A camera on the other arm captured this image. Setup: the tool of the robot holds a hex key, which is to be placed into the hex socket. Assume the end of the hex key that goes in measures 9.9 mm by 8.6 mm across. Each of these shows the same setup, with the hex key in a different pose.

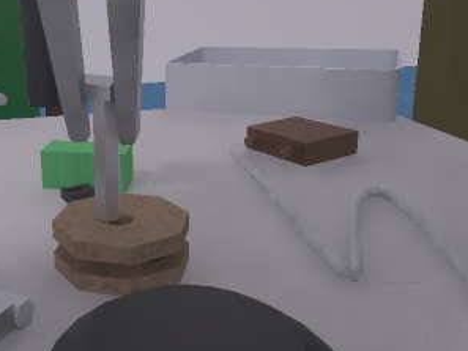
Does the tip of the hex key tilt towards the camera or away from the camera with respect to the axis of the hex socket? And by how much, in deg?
0.4° away

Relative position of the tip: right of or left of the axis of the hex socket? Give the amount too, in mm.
3.8 mm left

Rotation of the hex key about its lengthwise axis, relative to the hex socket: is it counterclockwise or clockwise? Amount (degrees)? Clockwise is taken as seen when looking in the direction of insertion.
1.8° counterclockwise
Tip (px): (108, 217)

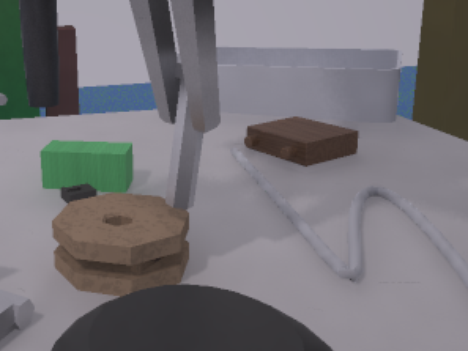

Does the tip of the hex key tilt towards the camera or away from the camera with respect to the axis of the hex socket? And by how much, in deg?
2.8° towards

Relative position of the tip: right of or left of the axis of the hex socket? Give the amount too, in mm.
21.3 mm right

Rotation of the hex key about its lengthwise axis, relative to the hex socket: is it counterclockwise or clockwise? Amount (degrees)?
22.6° clockwise
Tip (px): (179, 206)

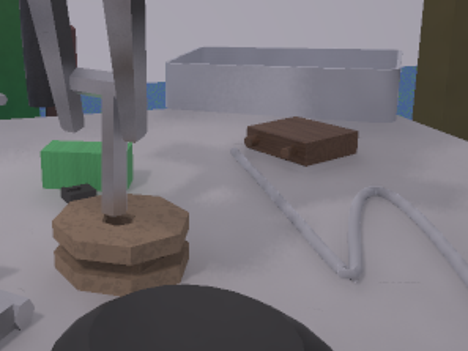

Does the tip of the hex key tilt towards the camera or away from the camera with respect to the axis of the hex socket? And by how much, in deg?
1.6° away

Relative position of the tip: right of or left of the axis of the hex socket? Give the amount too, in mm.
1.5 mm left

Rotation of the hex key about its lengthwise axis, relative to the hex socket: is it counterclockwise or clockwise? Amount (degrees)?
2.7° counterclockwise
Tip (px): (114, 212)

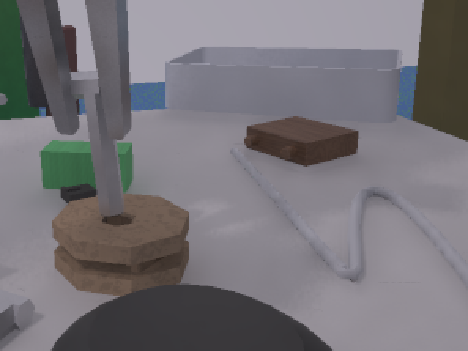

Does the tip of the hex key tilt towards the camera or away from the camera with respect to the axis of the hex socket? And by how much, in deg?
5.4° towards

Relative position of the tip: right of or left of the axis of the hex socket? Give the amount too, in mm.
2.0 mm left

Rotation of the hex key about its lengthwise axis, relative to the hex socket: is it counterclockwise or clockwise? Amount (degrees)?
0.7° counterclockwise
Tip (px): (112, 213)

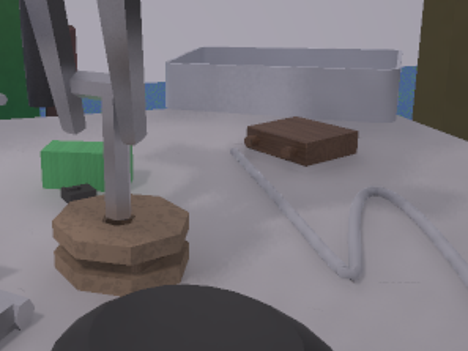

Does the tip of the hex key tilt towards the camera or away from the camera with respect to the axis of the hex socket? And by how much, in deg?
0.0°

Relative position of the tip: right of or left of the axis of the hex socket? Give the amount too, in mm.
0.0 mm

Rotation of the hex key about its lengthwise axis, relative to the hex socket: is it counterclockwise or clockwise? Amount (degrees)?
0.0°
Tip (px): (118, 216)
